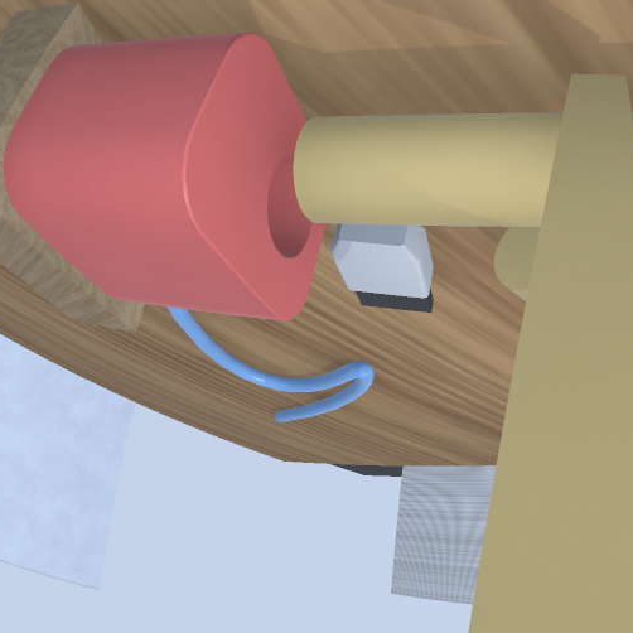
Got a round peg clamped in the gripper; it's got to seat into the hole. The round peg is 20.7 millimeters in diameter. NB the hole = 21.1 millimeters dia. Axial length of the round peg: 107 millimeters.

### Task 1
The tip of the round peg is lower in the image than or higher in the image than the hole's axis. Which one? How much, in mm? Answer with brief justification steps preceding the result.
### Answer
Tip at [317, 169], hole at [291, 205]
Gap along the axis ≈ 6.3 mm
Pushed straight in, it lands at [289, 169]
Its miss has a component of 36.6 px toward the top of the picture
Scale that way ≈ 5.03 px/mm
Offset = 36.6 / 5.03 = 7.3 mm
=> higher, 7.3 mm
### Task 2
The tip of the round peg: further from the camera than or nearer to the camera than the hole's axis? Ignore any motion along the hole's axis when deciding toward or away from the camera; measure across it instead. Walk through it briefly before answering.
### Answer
Tip at [317, 169], hole at [291, 205]
Gap along the axis ≈ 6.3 mm
Pushed straight in, it lands at [289, 169]
Its miss has a component of 3.0 px nearer to the camera
Scale that way ≈ 2.2 px/mm
Offset = 3.0 / 2.2 = 1.4 mm
=> nearer
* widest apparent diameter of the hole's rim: 105 px
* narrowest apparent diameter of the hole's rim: 46 px
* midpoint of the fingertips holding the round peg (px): [597, 132]
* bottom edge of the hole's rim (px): [291, 258]
